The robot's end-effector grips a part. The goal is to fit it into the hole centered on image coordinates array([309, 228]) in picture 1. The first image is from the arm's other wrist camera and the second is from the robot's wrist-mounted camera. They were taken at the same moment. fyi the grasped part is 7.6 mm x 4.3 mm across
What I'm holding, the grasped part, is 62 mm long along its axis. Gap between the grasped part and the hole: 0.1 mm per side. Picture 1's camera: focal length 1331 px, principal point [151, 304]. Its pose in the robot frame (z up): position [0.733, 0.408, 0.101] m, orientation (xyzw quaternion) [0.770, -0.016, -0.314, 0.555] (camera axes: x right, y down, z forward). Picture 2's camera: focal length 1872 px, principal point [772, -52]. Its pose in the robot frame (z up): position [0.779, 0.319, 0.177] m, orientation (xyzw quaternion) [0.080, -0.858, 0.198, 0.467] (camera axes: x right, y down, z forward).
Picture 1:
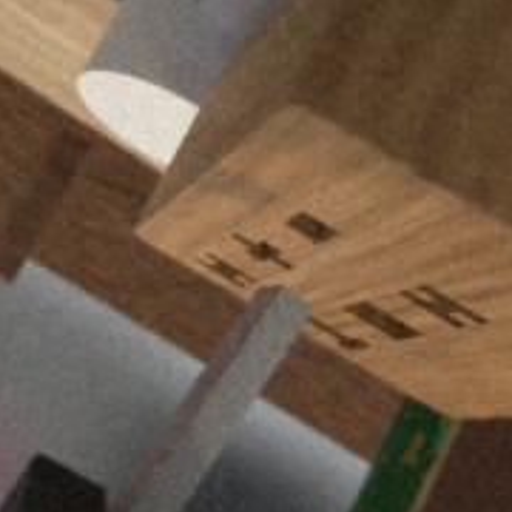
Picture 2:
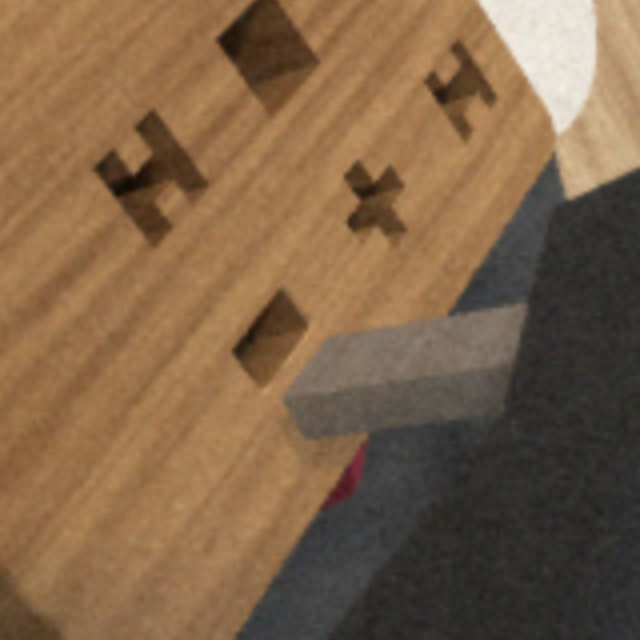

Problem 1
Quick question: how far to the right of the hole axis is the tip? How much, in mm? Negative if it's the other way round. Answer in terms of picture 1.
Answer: 1.1
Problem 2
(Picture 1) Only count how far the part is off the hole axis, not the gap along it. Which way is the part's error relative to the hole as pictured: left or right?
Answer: Right
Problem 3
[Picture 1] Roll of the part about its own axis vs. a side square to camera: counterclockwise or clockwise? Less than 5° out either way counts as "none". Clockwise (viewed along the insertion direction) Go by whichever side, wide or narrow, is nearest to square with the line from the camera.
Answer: clockwise
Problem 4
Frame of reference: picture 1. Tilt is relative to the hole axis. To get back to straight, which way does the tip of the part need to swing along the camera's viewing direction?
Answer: Away from the camera
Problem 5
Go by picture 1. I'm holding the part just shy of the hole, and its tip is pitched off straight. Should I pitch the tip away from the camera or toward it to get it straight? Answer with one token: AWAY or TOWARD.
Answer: AWAY
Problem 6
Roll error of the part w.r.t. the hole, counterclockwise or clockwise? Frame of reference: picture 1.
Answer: clockwise
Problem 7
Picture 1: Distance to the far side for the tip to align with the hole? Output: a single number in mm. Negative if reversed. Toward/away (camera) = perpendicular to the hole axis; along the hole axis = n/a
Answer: 7.3
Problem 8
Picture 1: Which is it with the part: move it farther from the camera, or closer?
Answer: Move it farther from the camera, 7.3 mm.
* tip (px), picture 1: [286, 297]
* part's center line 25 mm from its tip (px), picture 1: [148, 502]
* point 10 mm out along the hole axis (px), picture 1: [268, 308]
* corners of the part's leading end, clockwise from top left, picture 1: [258, 285], [282, 284], [315, 309], [290, 309]
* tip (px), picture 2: [317, 387]
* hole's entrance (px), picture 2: [274, 338]
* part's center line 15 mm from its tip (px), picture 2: [478, 362]
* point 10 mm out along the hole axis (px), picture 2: [361, 318]
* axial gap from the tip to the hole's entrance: 9.8 mm
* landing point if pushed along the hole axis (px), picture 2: [229, 406]
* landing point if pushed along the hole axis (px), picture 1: [328, 215]
